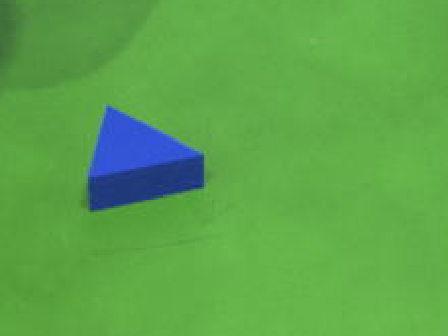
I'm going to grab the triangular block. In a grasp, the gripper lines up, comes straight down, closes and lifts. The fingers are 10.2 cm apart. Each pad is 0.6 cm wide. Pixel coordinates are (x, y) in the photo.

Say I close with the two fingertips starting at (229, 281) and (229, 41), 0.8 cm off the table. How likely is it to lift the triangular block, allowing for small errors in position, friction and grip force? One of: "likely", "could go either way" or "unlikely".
unlikely
